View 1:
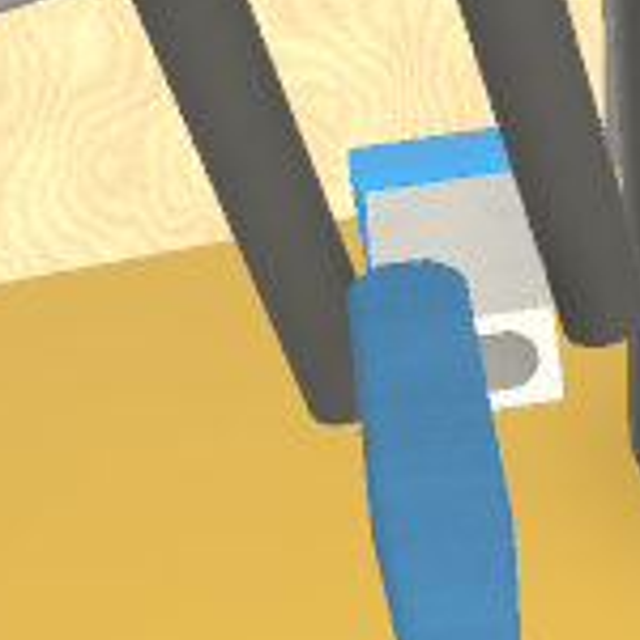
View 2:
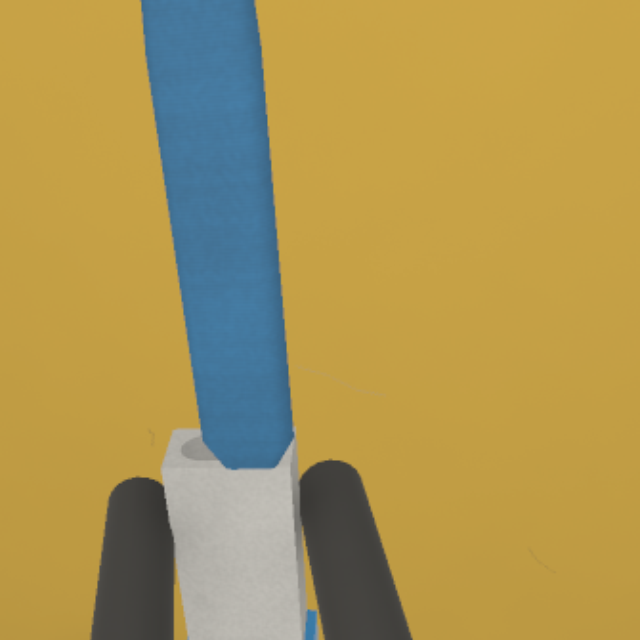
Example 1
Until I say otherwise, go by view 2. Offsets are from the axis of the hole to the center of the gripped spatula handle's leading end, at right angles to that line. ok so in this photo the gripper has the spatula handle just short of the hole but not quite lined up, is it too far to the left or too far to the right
too far to the right

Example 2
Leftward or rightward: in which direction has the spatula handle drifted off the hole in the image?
Rightward

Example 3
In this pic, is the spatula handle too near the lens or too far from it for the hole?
Too near

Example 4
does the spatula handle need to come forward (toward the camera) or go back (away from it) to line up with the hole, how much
back, 15 mm
